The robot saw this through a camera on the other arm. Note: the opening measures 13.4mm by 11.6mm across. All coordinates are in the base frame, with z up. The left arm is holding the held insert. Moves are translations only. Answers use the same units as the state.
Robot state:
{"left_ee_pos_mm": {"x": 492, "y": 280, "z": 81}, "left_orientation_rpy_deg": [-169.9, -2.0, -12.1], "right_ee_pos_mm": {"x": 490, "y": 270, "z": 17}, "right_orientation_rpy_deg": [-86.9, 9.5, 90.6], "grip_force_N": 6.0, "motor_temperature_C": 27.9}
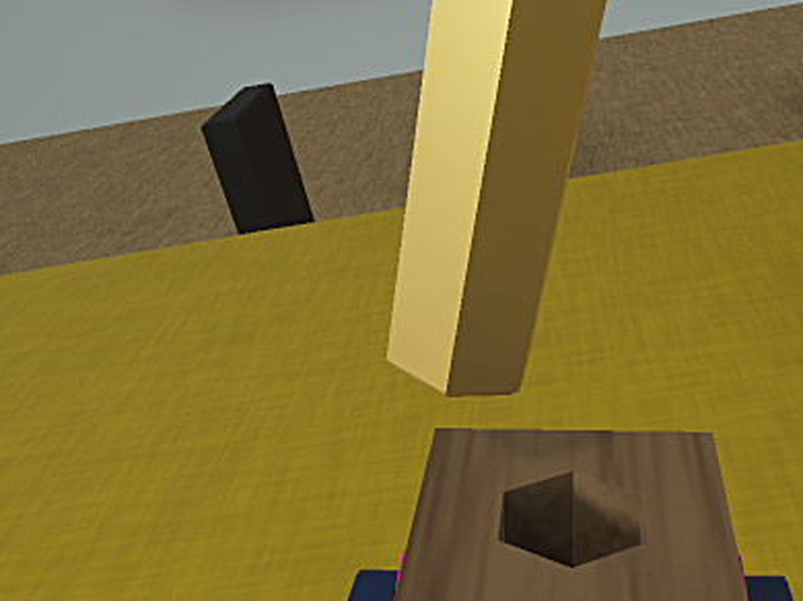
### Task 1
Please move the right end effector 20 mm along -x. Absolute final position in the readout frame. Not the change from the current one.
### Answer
{"x": 470, "y": 270, "z": 17}
